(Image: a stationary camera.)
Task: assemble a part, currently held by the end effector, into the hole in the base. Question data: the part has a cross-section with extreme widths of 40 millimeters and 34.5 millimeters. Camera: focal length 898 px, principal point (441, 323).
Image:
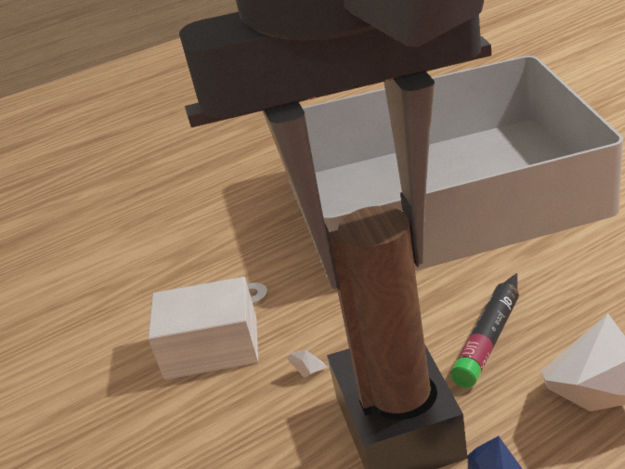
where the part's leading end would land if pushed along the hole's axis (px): (400, 395)
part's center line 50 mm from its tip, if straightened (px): (389, 323)
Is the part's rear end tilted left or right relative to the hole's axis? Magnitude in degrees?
0 deg
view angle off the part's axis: 46 deg
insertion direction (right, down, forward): [0.08, 0.76, 0.65]
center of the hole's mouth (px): (403, 394)
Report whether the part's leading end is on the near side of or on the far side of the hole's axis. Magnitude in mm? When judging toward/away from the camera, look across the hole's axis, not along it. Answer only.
near side, 0.4 mm
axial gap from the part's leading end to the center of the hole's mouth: 3.9 mm
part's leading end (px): (400, 391)
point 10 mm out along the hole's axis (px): (401, 382)
